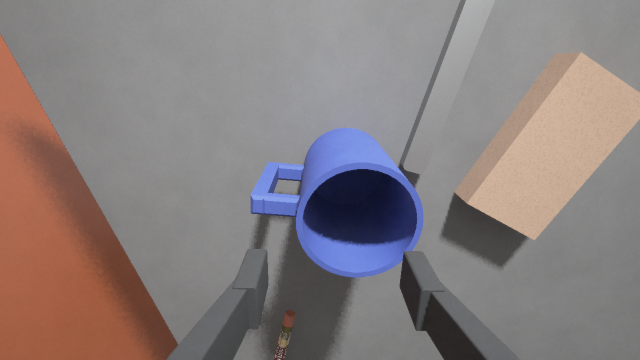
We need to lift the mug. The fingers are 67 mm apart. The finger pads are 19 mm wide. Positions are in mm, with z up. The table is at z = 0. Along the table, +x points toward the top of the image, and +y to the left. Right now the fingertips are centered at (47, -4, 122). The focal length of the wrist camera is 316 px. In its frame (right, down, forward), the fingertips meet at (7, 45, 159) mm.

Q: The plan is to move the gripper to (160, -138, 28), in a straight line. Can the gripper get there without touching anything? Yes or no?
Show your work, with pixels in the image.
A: Path of the gripper's tip: (334, 268) to (531, 39)
Height above the table: 122 mm to 28 mm
After 43 mm, a finger hits the mug at (317, 187).
Answer: No
